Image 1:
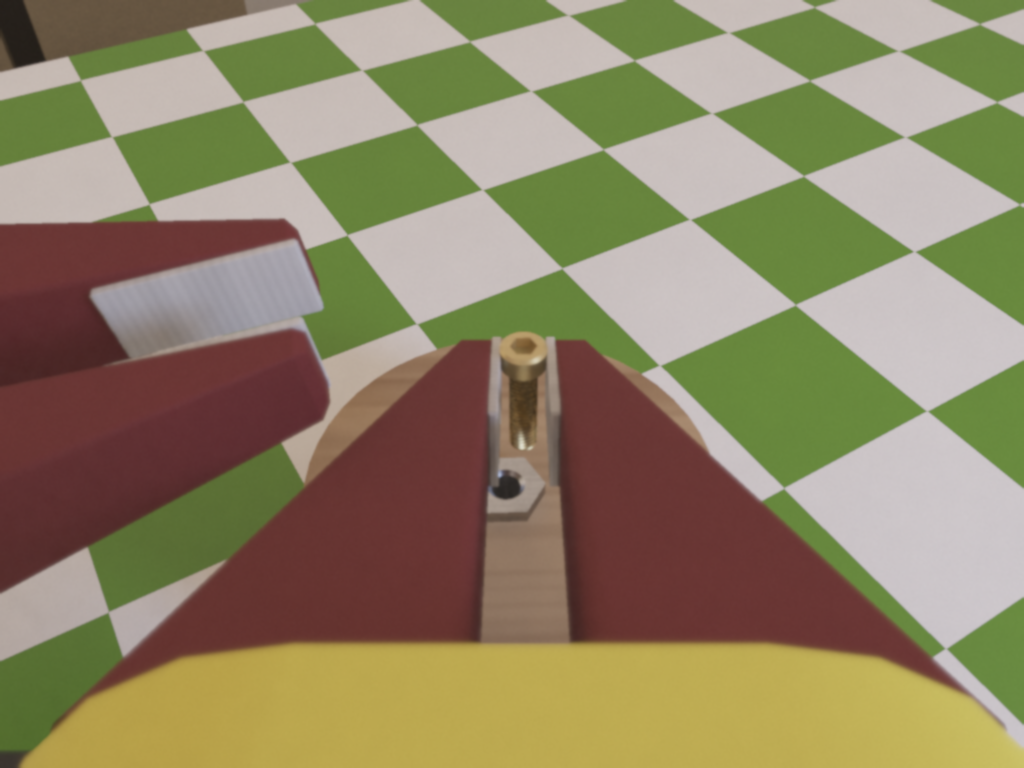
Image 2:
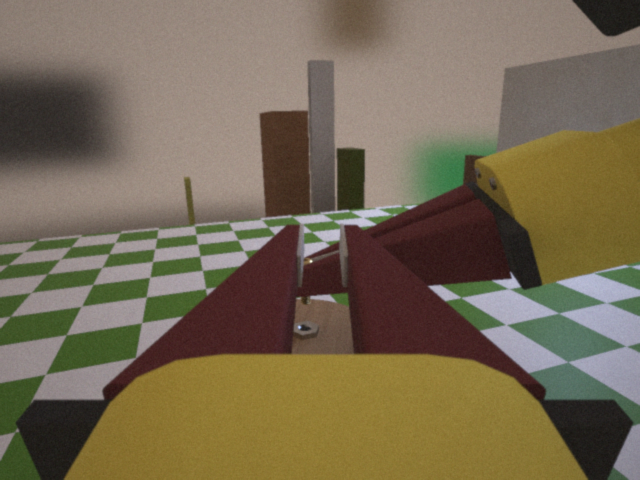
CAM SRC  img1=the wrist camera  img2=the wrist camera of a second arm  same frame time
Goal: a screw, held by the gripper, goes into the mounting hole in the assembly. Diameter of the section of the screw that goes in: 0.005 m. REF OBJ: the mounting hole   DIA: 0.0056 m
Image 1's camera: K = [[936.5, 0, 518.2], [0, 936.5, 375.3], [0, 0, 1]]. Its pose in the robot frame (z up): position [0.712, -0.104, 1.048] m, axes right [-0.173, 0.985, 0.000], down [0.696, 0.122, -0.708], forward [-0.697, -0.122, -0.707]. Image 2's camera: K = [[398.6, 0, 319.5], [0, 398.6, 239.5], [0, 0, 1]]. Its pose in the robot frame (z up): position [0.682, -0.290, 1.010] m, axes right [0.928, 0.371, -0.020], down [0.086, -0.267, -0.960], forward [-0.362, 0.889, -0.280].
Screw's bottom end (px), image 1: (523, 440)
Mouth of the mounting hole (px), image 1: (505, 484)
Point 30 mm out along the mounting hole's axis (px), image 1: (504, 369)
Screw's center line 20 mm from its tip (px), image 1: (523, 359)
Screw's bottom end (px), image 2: (305, 303)
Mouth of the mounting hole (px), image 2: (305, 327)
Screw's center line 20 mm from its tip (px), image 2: (304, 265)
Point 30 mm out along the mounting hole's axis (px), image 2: (303, 272)
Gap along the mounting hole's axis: 12.1 mm
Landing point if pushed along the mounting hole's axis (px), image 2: (306, 324)
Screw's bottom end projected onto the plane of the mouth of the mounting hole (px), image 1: (522, 483)
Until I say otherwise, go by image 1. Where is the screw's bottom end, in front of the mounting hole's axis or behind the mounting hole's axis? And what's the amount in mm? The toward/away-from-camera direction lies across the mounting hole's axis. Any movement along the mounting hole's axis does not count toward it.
Behind, 0.2 mm
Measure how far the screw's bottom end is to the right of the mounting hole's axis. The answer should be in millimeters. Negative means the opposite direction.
3.2
